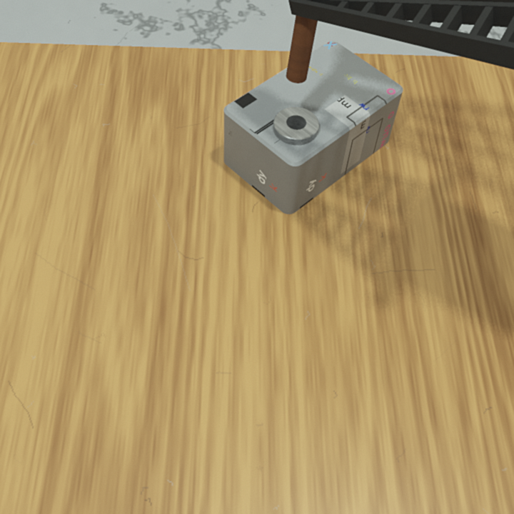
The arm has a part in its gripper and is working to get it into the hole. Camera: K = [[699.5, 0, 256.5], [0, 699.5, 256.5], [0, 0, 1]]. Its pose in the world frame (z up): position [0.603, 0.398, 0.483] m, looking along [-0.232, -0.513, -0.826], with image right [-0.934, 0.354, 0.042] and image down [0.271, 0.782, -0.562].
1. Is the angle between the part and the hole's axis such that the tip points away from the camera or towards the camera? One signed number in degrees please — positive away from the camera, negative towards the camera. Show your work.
Tip at (296,76)
20 mm back along its center line: (303,38)
If it were straight, that would be at (300,40)
The difference has a component of 2.5 px away from the camera
At about 1.52 px/mm, that's 2.5 / 1.52 = 1.6 mm
Its top leans asin(1.6 / 20) = 5° that way, so its tip points towards the camera
=> -5

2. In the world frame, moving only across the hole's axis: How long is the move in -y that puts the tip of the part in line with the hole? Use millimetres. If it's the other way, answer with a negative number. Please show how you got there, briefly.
Move right ≈ 2.5 mm, along [-0.89, 0.46, 0.00]
Move away from the camera ≈ -1.1 mm, along [-0.46, -0.89, 0.00]
y: 2.5 × 0.46 + -1.1 × -0.89 = 2.1 mm
=> -2.1

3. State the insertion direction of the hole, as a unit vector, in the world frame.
[0.00, 0.00, -1.00]

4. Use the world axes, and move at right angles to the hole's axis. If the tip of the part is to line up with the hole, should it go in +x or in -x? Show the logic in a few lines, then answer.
Move right ≈ 2.5 mm, along [-0.89, 0.46, 0.00]
Move away from the camera ≈ -1.1 mm, along [-0.46, -0.89, 0.00]
x: 2.5 × -0.89 + -1.1 × -0.46 = -1.7 mm
=> -x

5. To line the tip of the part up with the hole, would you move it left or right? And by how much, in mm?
2.5 mm right

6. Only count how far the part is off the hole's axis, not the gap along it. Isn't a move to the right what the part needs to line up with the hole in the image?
Yes

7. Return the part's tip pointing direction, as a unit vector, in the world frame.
[0.08, 0.05, -1.00]

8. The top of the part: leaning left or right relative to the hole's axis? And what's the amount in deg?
3 degrees right

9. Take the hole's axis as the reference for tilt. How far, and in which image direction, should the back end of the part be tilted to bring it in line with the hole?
3° to the left

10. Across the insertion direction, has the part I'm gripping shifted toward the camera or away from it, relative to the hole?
It has shifted away from the camera.

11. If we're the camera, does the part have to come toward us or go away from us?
toward us

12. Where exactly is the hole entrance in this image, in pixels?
(296,122)

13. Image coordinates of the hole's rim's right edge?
(306,123)

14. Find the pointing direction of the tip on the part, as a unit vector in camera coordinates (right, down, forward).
[-0.10, 0.62, 0.78]

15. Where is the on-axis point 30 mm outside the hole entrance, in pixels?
(302,73)

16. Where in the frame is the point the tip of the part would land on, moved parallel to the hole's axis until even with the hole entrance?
(291,120)
